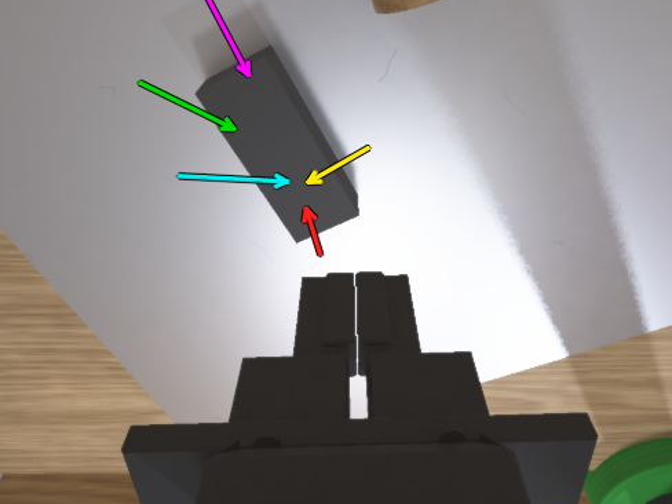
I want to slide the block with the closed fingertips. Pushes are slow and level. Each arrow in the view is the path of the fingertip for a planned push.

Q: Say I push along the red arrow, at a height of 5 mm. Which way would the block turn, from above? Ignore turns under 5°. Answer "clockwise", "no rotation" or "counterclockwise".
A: no rotation
